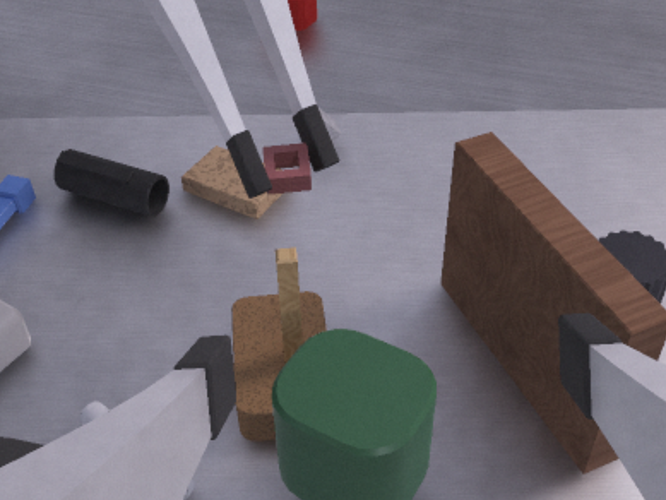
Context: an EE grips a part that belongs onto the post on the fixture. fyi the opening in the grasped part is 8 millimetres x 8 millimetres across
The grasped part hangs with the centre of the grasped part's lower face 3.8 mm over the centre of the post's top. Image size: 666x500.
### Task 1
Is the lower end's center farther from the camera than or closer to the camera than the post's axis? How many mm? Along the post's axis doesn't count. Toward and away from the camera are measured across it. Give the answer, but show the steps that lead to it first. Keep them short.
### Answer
Lower end at (287, 176), post at (286, 253)
Gap along the axis ≈ 3.8 mm
Pushed straight on, it lands at (288, 185)
Its miss has a component of 67.7 px farther from the camera
Scale that way ≈ 2.03 px/mm
Offset = 67.7 / 2.03 = 33.3 mm
So: Farther, 33.3 mm
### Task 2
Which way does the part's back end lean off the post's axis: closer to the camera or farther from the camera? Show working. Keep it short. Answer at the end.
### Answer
If it were straight, the part would be seen about 51° from end-on
It's seen about 43° from end-on
Its back end leans 51 - 43 = 8° closer to the camera, so its lower end points farther from the camera
So: Closer
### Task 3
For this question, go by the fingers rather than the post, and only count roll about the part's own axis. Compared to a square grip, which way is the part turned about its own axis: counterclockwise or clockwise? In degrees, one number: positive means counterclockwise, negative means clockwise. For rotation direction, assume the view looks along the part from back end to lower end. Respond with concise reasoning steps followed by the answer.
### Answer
Across its lower end, its midline runs from (265, 178) to (309, 174)
Square in the fingers, that would run from (268, 184) to (307, 168)
So it's rolled about 22° clockwise
So: -22
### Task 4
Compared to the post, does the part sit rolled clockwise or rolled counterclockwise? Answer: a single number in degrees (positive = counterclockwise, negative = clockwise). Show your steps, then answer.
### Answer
Across its lower end, its midline runs from (265, 178) to (309, 174)
Matched to the post, that would run from (265, 178) to (309, 174)
So it's rolled about 0°
So: 0
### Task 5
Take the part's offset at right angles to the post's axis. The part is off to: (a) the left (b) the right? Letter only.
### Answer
b
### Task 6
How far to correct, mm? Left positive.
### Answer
2.3 mm
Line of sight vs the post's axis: 46 degrees
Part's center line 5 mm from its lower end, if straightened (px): (287, 164)
